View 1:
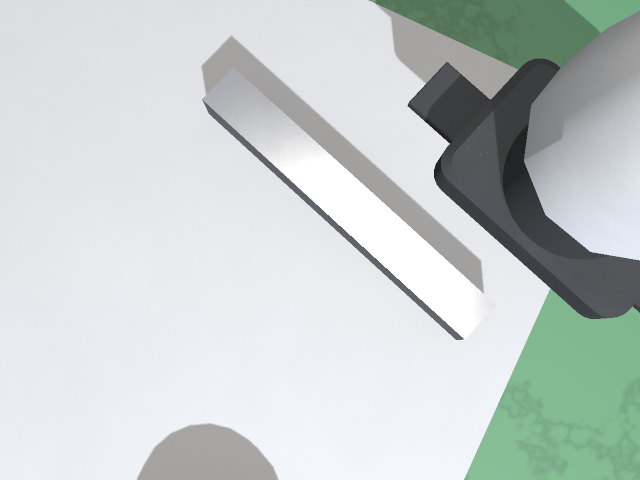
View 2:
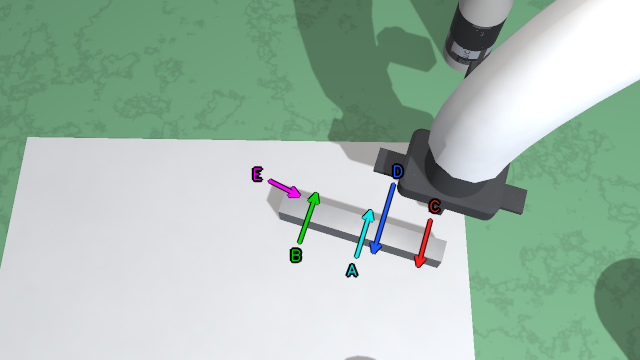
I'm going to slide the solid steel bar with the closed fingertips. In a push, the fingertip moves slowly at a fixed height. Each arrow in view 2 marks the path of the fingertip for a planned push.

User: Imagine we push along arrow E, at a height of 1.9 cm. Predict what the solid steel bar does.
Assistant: It slides along with almost no turn.
